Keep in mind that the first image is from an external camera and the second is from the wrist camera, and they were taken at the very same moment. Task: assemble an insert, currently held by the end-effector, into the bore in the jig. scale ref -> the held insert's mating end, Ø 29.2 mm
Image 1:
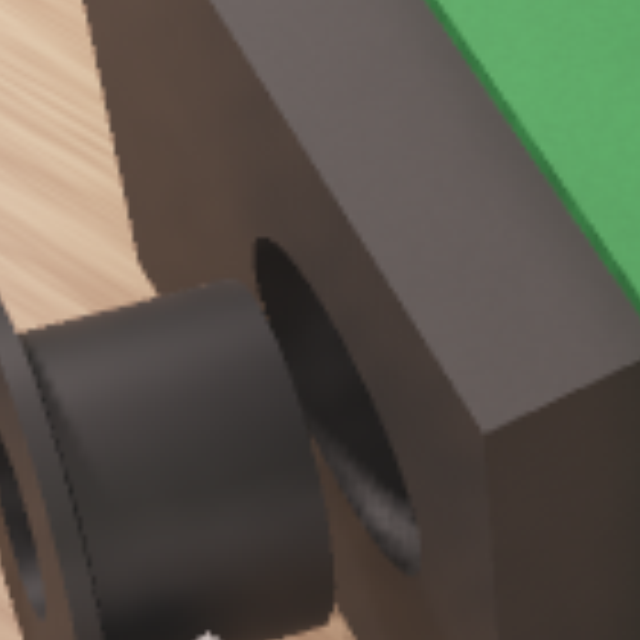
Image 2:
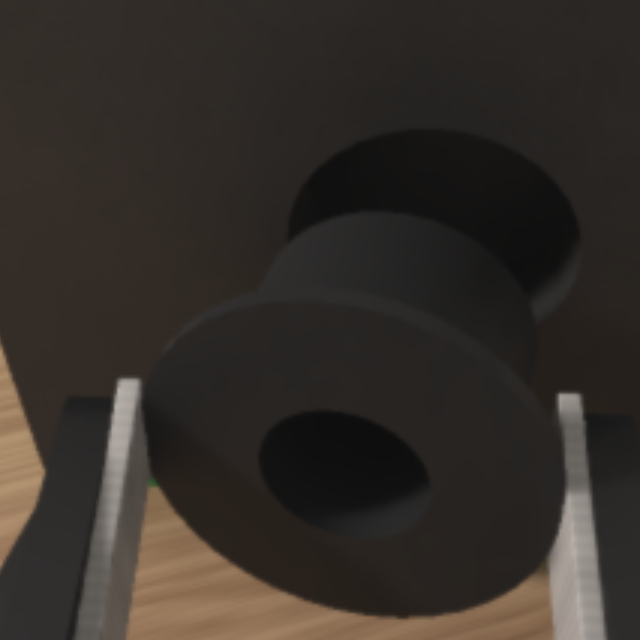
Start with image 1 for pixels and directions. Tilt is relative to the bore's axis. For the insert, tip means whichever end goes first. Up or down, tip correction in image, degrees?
Up 9°

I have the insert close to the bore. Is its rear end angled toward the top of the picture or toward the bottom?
Top

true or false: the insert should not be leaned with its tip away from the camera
true

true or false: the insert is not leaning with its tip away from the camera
false

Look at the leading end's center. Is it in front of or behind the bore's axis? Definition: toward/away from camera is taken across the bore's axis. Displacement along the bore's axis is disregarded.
Behind

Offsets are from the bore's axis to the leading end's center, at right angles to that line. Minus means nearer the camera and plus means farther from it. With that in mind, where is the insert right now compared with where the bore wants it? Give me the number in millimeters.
+7.9 mm

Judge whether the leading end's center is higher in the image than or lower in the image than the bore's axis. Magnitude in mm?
Lower, 1.2 mm

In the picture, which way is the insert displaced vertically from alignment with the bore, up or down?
Down
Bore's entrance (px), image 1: [335, 406]
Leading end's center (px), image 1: [275, 452]
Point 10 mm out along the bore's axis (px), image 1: [220, 460]
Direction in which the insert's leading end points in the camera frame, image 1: [0.92, -0.23, 0.31]
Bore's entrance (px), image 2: [431, 250]
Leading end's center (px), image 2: [396, 332]
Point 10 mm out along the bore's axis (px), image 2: [422, 320]
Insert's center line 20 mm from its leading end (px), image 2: [347, 466]
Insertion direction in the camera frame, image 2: [0.15, -0.75, 0.64]
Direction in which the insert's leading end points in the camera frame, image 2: [0.27, -0.66, 0.70]
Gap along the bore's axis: 4.6 mm
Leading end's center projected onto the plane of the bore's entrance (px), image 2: [400, 302]
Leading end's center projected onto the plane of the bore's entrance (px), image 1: [325, 428]
